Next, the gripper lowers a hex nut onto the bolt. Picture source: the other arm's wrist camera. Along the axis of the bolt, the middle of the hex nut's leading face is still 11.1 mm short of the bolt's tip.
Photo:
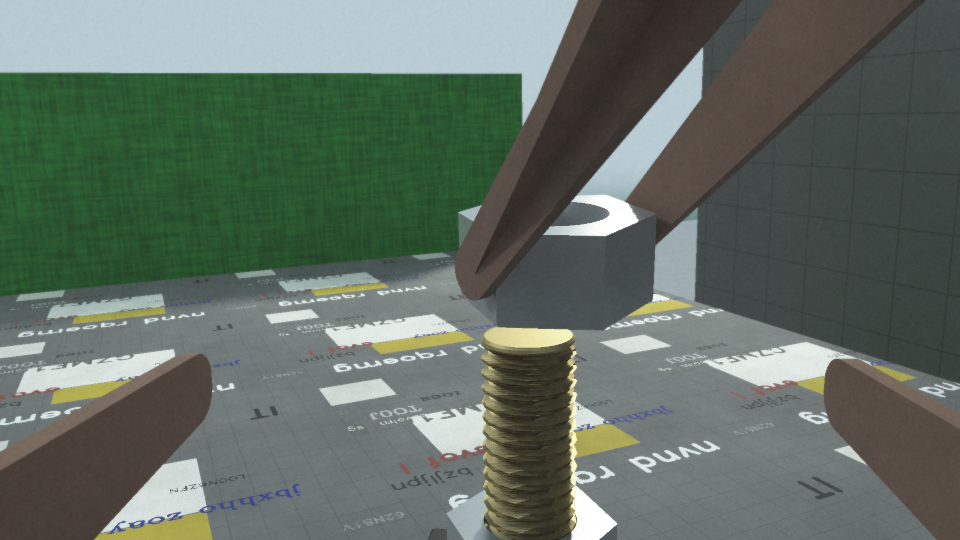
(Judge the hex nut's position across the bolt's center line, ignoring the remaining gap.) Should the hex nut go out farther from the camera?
Yes
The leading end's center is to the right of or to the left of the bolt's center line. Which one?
right
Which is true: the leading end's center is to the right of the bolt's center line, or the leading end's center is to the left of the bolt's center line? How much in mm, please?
6.5 mm right
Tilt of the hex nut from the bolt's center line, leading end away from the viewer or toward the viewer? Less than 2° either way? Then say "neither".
away
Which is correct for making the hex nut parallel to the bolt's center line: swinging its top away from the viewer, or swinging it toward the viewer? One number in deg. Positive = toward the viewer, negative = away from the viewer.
-6
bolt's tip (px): [528, 334]
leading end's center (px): [555, 298]
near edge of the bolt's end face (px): [527, 347]
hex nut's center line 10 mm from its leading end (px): [555, 257]
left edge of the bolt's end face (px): [484, 334]
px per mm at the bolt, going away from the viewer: 1.1
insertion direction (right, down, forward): [0.02, 0.98, 0.20]
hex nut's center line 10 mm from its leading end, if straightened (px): [555, 256]
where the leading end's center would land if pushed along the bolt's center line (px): [555, 344]
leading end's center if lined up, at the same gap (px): [527, 290]
